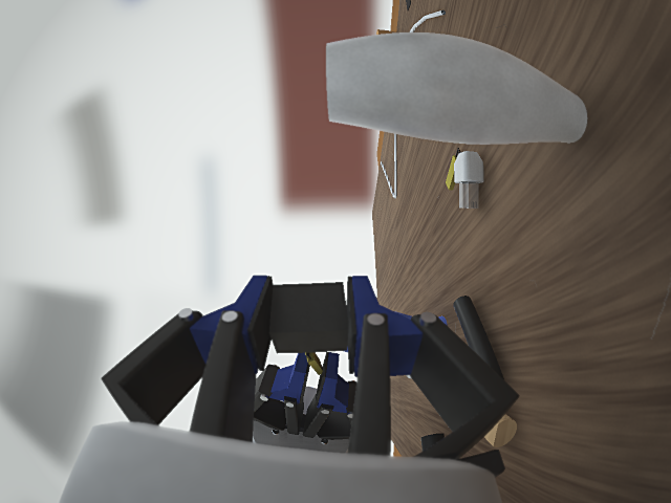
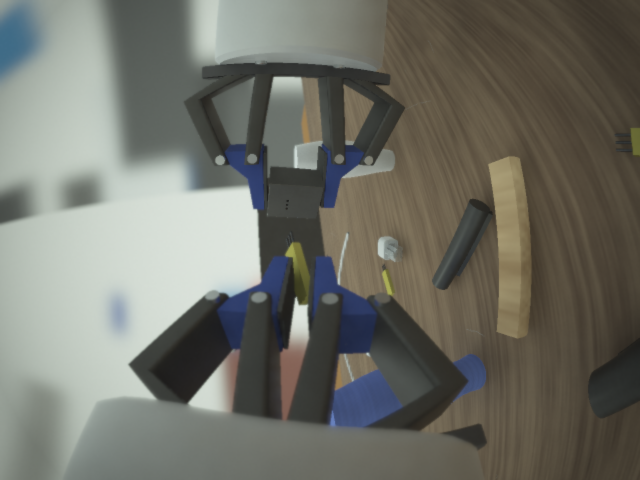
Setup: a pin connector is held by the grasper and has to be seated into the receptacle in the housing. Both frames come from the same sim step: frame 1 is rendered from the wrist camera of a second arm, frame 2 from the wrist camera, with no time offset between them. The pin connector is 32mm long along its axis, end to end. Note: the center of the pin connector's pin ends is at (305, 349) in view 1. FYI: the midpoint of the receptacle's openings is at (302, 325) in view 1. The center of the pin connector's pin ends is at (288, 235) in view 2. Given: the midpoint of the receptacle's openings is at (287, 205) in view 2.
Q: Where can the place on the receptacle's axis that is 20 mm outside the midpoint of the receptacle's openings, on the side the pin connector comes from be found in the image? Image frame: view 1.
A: (305, 348)

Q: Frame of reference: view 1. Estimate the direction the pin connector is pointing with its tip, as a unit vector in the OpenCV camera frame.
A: [-0.15, -0.64, -0.75]

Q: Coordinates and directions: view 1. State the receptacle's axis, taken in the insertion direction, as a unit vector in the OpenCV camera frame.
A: [0.02, -0.73, -0.68]

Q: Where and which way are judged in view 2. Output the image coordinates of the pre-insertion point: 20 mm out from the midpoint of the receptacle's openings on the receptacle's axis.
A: (288, 234)

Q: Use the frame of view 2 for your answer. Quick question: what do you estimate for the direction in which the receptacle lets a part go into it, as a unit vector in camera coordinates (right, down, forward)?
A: [-0.12, -0.74, 0.66]

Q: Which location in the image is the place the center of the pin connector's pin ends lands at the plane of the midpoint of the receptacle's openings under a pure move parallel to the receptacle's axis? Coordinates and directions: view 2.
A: (287, 204)

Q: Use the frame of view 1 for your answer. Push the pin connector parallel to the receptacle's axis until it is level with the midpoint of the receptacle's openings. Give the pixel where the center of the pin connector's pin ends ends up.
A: (302, 325)

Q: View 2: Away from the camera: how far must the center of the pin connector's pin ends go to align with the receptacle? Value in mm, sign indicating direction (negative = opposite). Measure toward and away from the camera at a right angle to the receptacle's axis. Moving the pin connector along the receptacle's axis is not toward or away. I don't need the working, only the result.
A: 0.0

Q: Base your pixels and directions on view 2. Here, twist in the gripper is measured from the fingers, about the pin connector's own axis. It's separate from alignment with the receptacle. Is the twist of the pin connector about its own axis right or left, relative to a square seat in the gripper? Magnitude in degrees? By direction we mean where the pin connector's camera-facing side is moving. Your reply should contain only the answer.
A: right, 28°

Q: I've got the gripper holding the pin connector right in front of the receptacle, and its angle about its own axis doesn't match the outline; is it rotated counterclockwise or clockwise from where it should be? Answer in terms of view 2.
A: It's rotated 14° clockwise from where it should be.

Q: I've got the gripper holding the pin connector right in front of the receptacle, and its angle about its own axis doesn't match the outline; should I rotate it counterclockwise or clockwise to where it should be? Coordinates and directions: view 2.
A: Rotate it 14° counterclockwise.

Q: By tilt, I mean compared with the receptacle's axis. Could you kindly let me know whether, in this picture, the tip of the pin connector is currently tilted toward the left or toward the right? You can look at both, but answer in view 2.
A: The tip is tilted toward the left.

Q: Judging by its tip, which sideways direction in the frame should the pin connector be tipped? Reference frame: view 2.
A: Right

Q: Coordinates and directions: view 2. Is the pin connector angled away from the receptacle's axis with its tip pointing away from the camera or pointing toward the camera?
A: toward

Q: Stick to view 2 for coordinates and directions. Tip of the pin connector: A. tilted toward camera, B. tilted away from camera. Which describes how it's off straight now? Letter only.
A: A

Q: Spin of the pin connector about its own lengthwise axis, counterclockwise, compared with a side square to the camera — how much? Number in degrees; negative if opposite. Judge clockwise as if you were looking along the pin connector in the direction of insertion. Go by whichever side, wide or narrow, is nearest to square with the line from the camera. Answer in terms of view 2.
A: -29

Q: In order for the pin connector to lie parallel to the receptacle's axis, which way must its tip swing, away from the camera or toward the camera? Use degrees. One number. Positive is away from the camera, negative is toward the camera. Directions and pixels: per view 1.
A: +4
